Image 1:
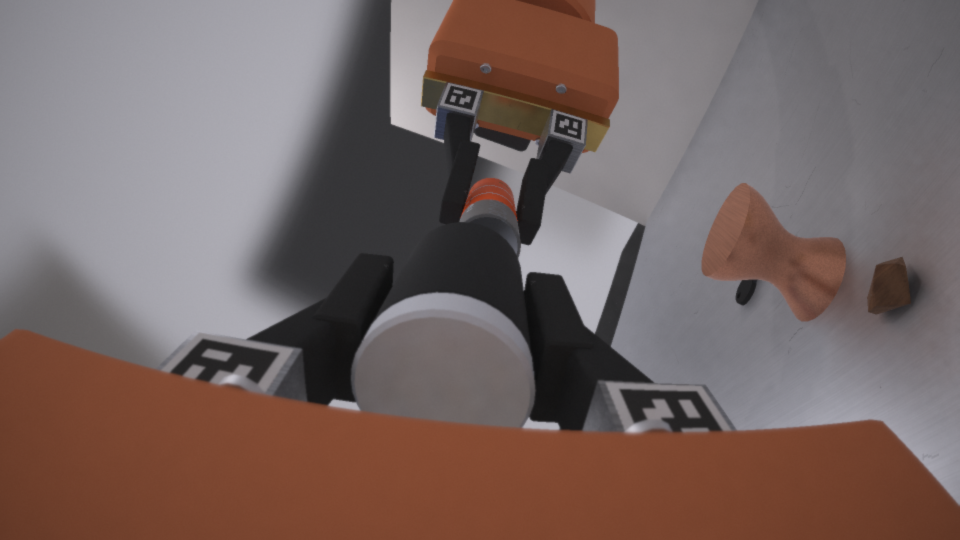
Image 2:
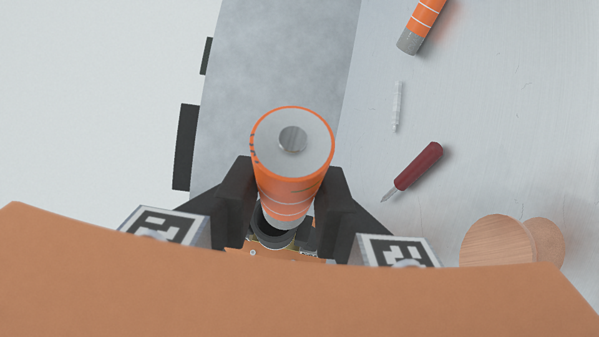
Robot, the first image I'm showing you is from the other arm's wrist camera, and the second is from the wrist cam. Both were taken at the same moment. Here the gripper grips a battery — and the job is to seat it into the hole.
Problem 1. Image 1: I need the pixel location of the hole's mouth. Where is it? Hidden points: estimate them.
(463, 277)

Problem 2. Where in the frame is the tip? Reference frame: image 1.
(486, 246)

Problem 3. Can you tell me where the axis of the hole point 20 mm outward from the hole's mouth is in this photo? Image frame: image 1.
(468, 252)

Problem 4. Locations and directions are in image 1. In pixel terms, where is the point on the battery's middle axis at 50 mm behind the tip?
(490, 210)

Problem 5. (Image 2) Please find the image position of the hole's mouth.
(274, 217)

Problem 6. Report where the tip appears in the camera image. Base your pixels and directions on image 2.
(284, 208)

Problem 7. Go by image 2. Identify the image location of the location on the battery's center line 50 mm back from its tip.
(289, 170)

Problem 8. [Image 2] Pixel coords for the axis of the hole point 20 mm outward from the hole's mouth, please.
(274, 209)

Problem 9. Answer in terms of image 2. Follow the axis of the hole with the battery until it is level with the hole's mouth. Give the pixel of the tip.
(283, 219)

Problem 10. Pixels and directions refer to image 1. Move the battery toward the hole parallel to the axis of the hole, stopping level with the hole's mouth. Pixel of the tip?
(484, 280)

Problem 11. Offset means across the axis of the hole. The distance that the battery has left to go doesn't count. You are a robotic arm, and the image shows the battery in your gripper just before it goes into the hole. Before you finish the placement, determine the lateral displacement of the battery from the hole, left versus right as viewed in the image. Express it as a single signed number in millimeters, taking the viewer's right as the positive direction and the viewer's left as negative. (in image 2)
+5.0 mm

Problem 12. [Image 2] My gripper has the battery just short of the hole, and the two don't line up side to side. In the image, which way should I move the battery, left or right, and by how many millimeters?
Left, 5.0 mm

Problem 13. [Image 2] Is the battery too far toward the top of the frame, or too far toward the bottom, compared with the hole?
Too far toward the bottom

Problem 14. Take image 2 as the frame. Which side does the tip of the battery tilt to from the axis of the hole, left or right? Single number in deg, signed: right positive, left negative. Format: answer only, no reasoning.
0
